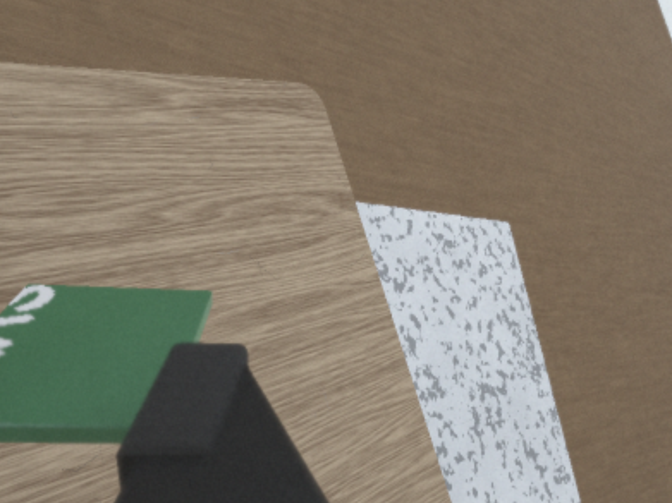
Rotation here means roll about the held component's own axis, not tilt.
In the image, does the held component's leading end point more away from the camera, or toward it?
away

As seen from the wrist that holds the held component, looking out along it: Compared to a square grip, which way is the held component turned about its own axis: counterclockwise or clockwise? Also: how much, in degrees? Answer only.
clockwise, 4°

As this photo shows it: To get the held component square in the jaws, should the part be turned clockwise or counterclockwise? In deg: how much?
counterclockwise, 4°

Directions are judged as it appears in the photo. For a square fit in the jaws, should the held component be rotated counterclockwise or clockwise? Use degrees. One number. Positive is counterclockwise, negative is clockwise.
4

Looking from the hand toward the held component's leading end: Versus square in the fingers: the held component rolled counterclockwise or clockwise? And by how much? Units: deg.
clockwise, 4°
